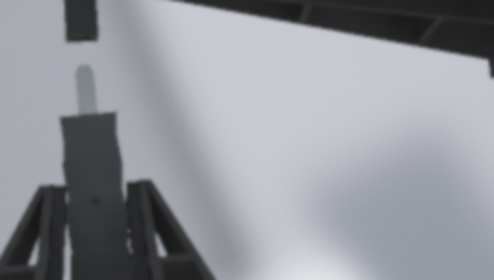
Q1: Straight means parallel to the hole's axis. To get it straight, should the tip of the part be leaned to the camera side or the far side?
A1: Lean it 6° to the camera side.
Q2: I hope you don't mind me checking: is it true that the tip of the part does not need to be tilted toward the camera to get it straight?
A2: No
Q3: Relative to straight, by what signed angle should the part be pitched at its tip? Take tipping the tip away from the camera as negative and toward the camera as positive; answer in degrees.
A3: +6°
